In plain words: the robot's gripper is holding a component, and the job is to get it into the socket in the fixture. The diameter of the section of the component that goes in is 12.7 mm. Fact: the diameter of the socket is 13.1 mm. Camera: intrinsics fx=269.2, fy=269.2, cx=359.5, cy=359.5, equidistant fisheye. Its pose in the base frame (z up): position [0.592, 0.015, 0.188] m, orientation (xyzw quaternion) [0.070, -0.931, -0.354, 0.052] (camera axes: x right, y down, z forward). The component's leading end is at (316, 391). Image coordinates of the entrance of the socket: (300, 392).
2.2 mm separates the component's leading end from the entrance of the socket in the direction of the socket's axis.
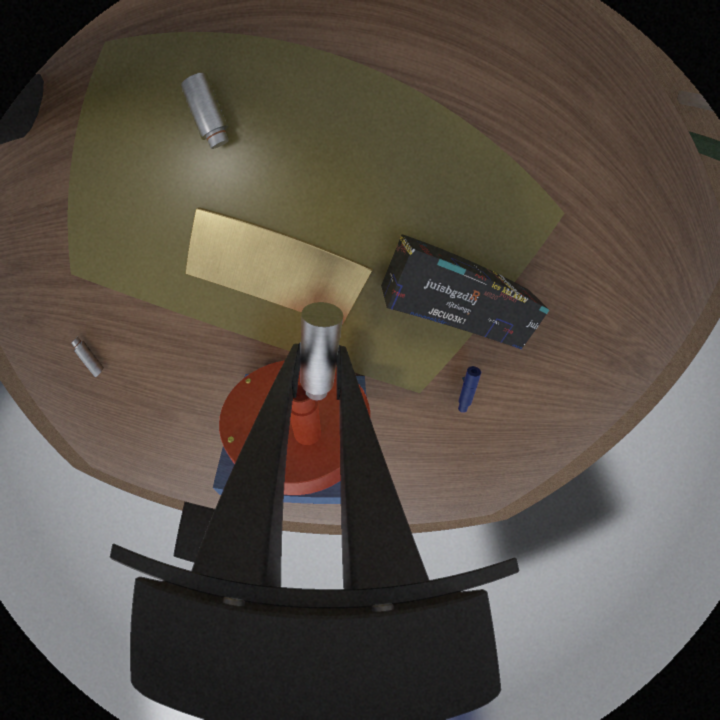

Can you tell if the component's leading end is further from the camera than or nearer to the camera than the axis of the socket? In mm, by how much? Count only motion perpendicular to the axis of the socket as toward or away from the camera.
Nearer, 2.9 mm
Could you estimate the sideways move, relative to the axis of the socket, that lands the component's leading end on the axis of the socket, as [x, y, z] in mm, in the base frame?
[9.7, 1.1, -1.2]
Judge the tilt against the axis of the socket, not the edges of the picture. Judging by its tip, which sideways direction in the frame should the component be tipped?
Right
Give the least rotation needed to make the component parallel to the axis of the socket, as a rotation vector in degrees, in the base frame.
[4, 0, 6]
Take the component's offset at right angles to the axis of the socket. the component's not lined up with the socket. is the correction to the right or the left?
to the left
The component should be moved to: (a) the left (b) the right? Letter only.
a
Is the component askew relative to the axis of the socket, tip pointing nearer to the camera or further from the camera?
Further
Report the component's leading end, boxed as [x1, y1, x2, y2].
[306, 383, 326, 400]
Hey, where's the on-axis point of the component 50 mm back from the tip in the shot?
(321, 325)
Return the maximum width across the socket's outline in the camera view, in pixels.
22 px
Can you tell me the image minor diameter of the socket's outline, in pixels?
16 px
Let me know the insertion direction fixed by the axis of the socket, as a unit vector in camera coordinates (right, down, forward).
[-0.06, 0.75, 0.66]
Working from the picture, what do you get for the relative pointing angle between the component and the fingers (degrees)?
86°
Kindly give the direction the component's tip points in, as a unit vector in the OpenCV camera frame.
[-0.16, 0.69, 0.70]
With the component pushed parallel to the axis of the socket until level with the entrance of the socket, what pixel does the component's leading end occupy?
(316, 394)
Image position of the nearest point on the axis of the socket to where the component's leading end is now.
(300, 390)
